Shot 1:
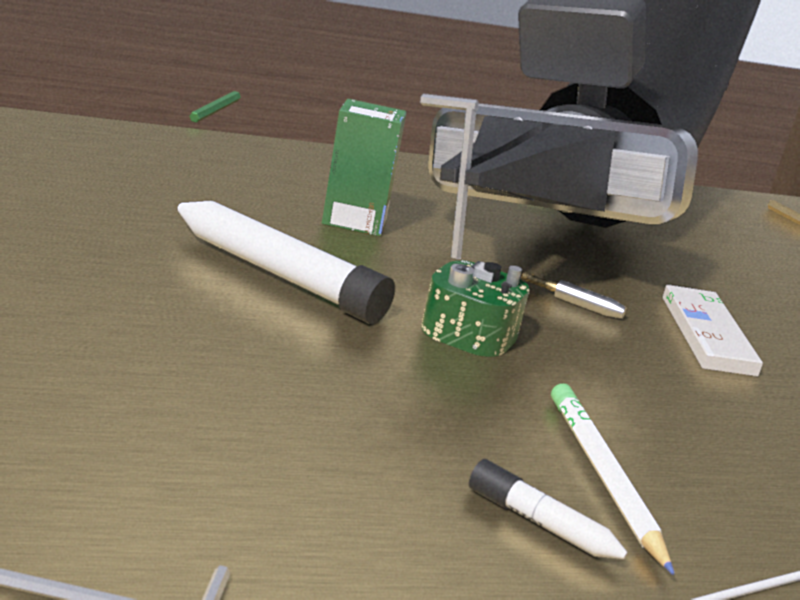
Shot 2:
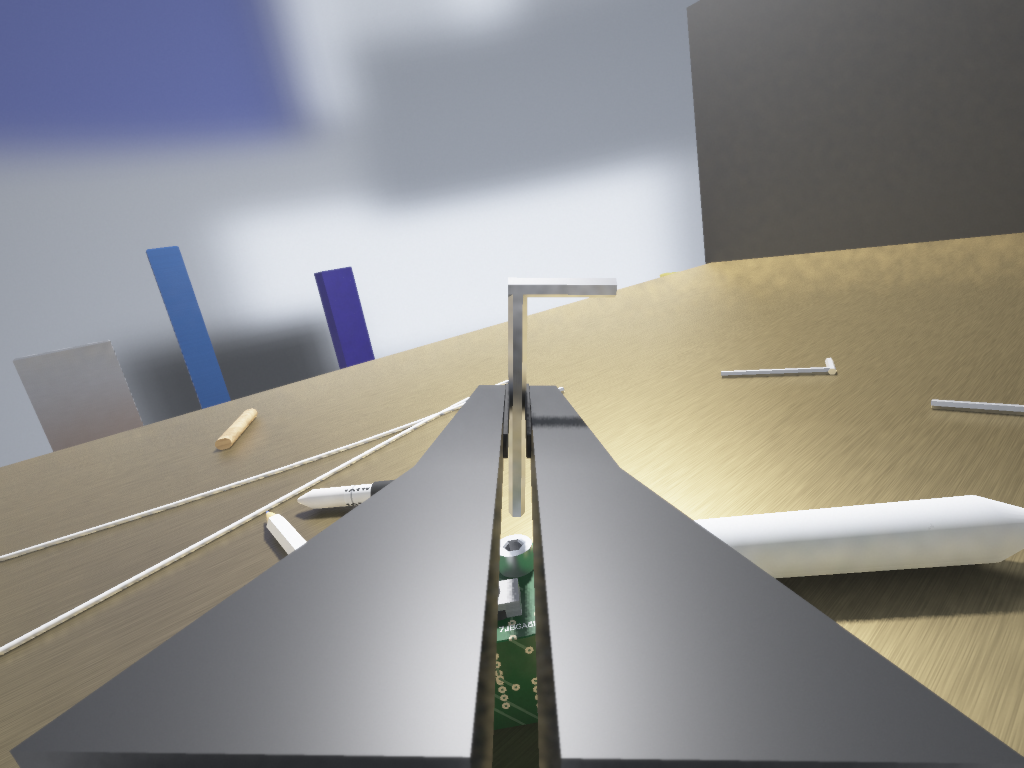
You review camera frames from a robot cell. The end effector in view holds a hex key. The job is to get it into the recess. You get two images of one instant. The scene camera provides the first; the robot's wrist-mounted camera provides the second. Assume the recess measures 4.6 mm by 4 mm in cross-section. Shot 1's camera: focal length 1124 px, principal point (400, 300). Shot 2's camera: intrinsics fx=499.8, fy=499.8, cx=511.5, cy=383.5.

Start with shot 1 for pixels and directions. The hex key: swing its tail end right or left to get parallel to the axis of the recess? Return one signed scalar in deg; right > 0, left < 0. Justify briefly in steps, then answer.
Lower end at (455, 257)
50 mm back along its center line: (468, 131)
If it were straight, that would be at (481, 138)
The difference has a component of 14.5 px left
At about 2.62 px/mm, that's 14.5 / 2.62 = 5.5 mm
Its tail end leans asin(5.5 / 50) = 6° that way, so its lower end points right
So: 6
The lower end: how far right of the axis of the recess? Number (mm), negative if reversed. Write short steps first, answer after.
Lower end at (455, 257), recess at (463, 269)
Gap along the axis ≈ 5.8 mm
Pushed straight in, it lands at (453, 271)
Its miss has a component of 9.3 px left
Scale that way ≈ 2.5 px/mm
Offset = 9.3 / 2.5 = 3.7 mm
So: -3.7
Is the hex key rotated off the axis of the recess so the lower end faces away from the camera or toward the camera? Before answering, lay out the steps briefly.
If it were straight, the hex key would be seen about 68° from end-on
It's seen about 79° from end-on
Its tail end leans 79 - 68 = 11° away from the camera, so its lower end points toward the camera
So: Toward
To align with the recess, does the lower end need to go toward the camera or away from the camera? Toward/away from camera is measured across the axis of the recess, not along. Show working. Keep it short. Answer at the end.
Shot 1: lower end at (455, 257), recess at (463, 269)
Shot 2: lower end at (516, 513), recess at (513, 545)
Let g be the gap along the axis, d the offset away from shot 1's camera, and s the offset to the right in shot 1
s ≈ -3.7 mm
In shot 1 it looks 3.7 mm out along the axis: 0.92 g + 0.39 d = 3.7
In shot 2 it looks 7.6 mm out along the axis: 0.84 g - 0.52 d - 0.13 s = 7.6
Solving: g = 5.8 mm, d = -4.3 mm
So: Away
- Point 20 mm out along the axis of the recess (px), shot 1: (473, 223)
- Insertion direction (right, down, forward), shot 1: [-0.18, 0.89, 0.42]
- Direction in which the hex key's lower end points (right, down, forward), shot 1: [-0.09, 0.97, 0.23]
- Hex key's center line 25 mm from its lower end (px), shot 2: (517, 429)
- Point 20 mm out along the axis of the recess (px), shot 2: (499, 474)
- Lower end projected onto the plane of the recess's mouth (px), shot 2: (520, 532)
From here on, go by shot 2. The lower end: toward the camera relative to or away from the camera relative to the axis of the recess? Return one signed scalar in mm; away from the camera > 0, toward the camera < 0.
5.1
